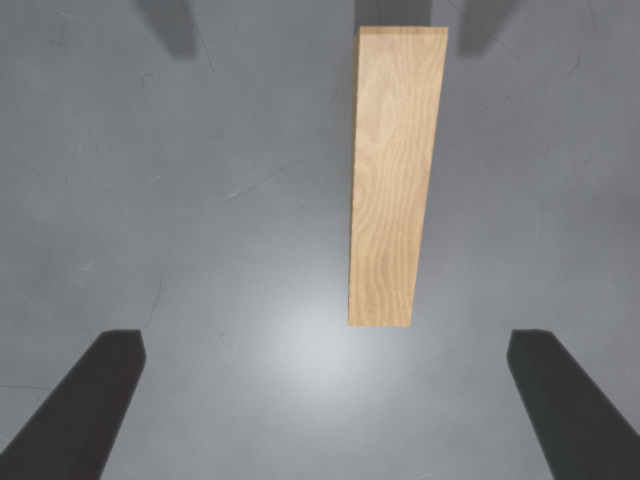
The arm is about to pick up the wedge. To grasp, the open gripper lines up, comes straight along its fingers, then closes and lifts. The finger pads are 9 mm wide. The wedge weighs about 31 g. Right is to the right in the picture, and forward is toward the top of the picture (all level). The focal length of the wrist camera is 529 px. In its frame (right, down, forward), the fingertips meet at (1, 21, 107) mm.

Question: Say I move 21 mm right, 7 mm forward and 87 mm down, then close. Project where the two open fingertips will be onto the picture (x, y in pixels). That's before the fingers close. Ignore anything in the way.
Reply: (280, 215) and (487, 214)

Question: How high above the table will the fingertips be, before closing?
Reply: 7 mm

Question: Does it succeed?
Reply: Yes

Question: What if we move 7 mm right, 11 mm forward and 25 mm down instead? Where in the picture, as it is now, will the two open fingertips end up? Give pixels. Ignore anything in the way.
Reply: (200, 254) and (506, 253)

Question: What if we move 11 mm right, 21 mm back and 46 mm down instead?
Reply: (236, 336) and (486, 336)

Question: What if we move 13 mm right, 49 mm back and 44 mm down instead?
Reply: (246, 420) and (487, 420)

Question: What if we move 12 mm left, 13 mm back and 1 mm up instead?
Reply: (90, 400) and (446, 400)

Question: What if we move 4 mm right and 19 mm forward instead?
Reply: (155, 255) and (538, 254)

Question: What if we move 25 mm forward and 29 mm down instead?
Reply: (174, 196) and (478, 195)
